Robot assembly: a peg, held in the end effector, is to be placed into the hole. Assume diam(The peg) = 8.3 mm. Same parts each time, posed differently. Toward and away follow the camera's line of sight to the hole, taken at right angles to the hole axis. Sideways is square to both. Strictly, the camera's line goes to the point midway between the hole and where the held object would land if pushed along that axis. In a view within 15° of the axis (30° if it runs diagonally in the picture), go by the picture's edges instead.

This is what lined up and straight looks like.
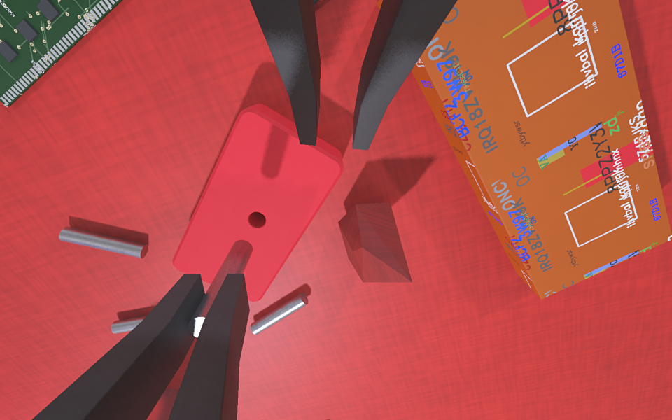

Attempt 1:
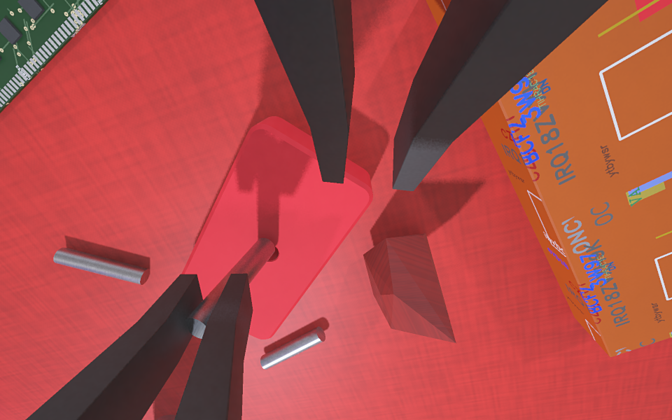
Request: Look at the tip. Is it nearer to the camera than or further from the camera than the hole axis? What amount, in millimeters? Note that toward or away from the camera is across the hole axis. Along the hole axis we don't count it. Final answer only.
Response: Nearer, 3.7 mm
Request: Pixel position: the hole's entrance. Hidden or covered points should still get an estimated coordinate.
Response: (268, 252)
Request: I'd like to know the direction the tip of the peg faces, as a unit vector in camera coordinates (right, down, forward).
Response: [0.27, -0.45, 0.85]

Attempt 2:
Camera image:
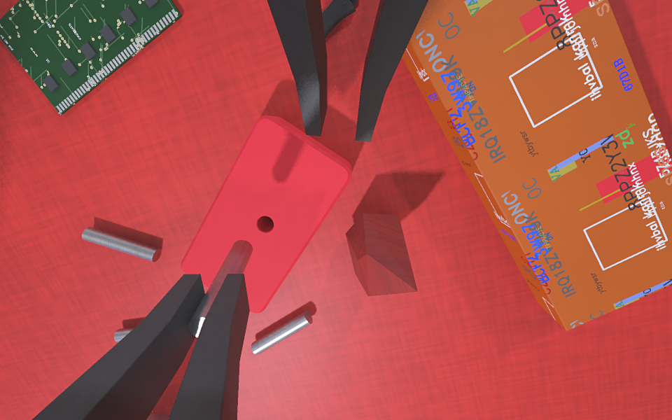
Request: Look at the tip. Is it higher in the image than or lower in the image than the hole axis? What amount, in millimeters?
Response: Lower, 1.3 mm
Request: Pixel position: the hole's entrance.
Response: (265, 224)
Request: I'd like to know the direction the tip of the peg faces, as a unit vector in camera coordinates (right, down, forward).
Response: [-0.02, -0.42, 0.91]

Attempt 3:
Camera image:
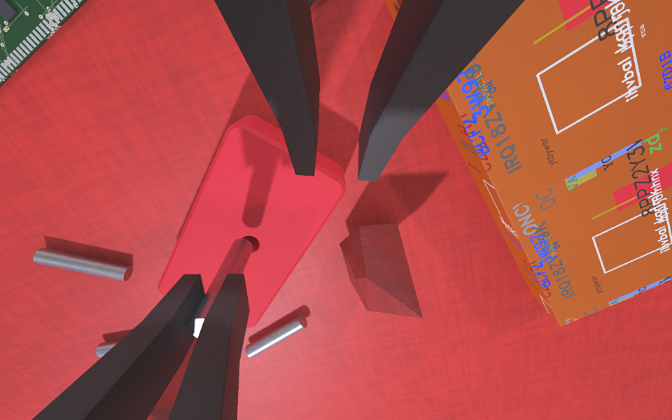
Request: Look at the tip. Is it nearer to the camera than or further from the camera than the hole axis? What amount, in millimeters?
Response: Nearer, 3.6 mm
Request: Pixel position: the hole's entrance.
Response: (249, 244)
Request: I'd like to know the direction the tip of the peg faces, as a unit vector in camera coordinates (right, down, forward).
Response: [-0.02, -0.44, 0.90]

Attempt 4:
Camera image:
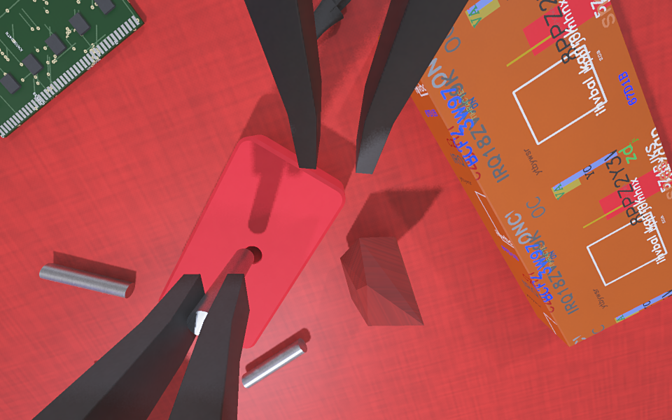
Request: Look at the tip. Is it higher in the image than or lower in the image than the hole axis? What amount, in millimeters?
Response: Higher, 3.9 mm
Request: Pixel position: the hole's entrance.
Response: (252, 254)
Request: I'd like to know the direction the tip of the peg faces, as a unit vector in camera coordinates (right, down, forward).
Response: [-0.01, -0.29, 0.96]

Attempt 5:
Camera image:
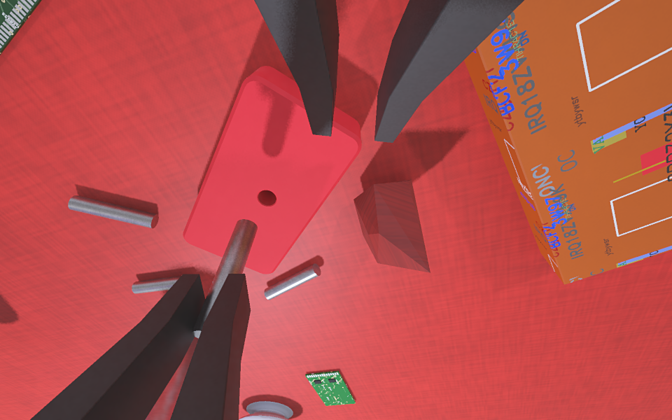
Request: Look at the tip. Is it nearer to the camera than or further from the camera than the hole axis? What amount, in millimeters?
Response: Nearer, 1.5 mm
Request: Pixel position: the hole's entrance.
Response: (267, 198)
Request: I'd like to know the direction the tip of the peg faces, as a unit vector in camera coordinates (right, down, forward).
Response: [0.09, -0.74, 0.67]
